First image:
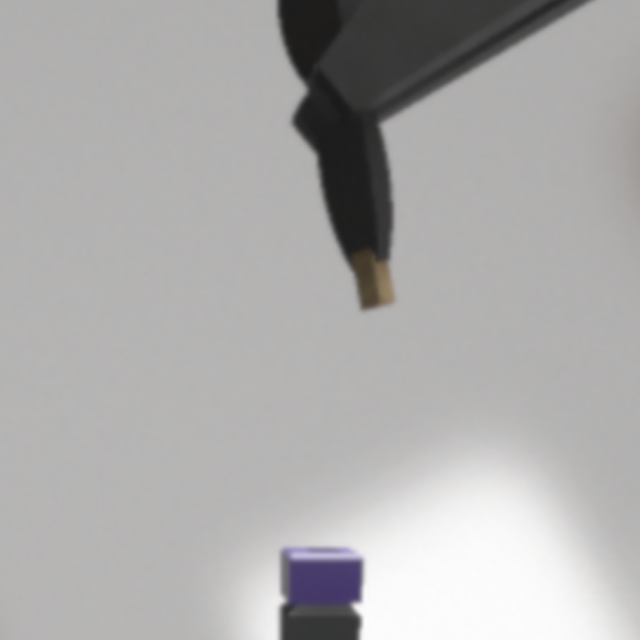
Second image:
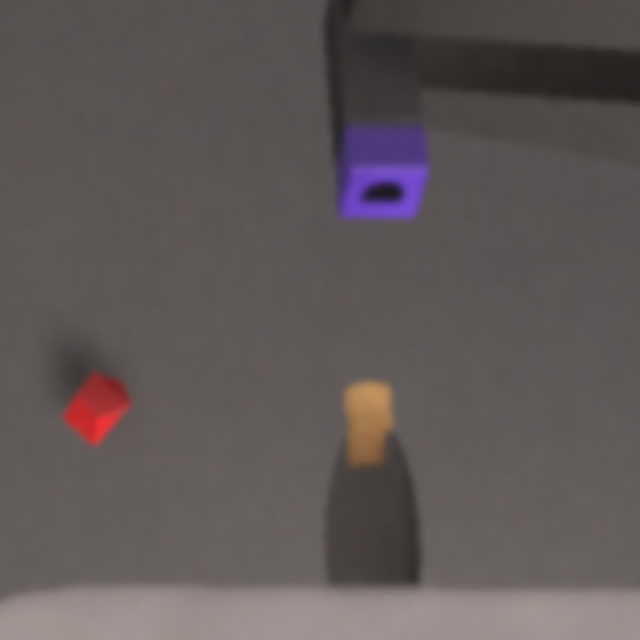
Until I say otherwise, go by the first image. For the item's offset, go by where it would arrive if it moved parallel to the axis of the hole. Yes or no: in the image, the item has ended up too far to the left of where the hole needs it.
No

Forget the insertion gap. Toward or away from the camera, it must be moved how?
Toward the camera

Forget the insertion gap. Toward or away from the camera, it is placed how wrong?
Too far away from the camera

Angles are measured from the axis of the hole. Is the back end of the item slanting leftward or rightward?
It slants leftward.

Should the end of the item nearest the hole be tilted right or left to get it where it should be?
left

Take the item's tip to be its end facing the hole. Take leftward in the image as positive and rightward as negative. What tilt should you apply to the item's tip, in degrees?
13°
